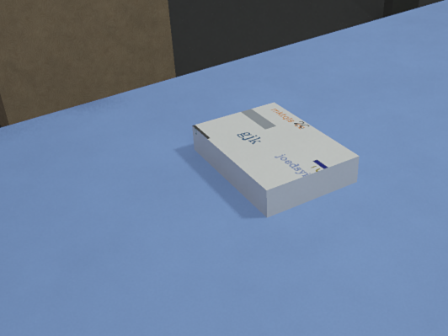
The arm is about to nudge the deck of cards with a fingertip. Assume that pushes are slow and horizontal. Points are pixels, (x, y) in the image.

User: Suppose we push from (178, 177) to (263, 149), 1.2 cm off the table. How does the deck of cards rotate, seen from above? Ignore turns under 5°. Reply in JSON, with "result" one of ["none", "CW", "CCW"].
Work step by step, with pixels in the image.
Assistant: In the image, it goes mostly right.
The center of mass is at (271, 152). Projected to the push's height, it's at (271, 146).
The push's line passes through the center of mass.
Pushing right, through the center of mass, slides it with almost no turn.
Answer: {"result": "none"}
